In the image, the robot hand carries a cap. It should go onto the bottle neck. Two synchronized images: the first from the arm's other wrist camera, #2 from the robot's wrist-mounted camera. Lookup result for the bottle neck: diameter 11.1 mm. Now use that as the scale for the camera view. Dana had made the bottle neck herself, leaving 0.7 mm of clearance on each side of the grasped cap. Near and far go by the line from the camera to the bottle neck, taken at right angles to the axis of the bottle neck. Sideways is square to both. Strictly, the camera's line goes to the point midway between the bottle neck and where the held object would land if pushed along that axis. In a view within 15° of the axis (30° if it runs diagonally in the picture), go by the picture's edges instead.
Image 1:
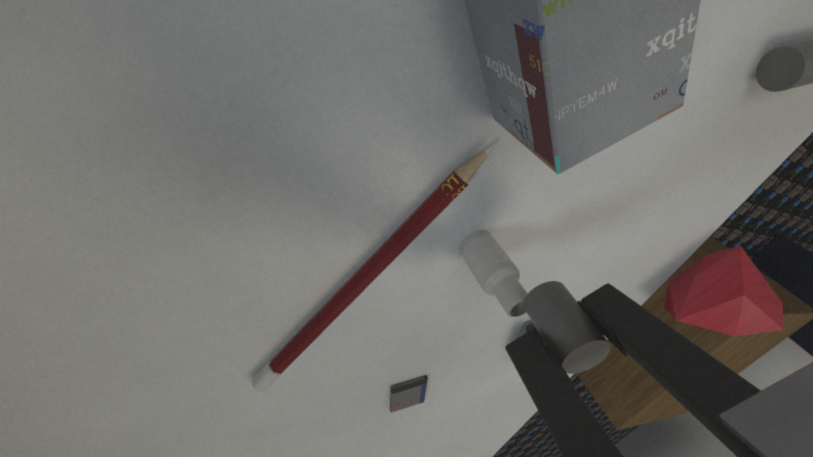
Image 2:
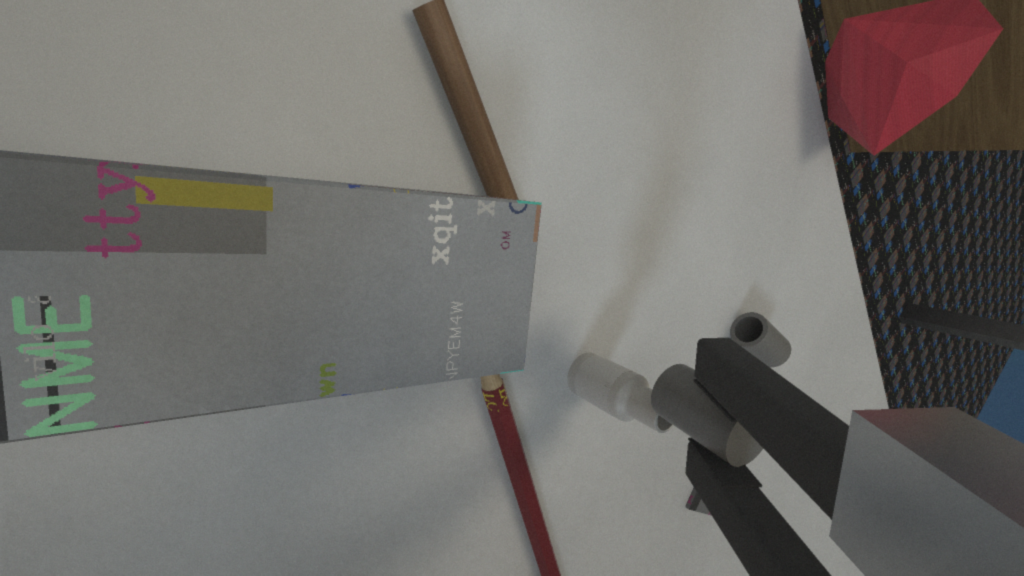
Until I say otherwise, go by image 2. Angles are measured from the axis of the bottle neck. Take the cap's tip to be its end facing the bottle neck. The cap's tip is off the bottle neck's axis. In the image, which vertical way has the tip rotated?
Up

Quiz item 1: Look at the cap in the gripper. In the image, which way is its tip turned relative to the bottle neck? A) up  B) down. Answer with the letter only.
A

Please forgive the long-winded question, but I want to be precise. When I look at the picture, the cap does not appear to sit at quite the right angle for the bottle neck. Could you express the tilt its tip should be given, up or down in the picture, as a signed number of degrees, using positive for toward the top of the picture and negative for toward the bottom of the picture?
-5.7°

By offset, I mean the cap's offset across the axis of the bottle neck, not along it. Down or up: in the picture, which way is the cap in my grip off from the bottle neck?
up

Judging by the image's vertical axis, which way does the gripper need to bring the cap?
Down

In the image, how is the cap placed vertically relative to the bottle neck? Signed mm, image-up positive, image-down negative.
+7.9 mm

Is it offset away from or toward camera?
Toward

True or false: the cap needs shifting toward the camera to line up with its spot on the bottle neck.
False

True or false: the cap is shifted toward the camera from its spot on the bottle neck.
True

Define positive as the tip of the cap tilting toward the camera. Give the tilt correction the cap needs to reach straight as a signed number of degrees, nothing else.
3.4

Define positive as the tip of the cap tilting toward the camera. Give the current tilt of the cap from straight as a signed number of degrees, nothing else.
-3.4

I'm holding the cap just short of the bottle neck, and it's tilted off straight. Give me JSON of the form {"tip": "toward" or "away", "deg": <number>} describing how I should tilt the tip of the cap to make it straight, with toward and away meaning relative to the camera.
{"tip": "toward", "deg": 3.4}
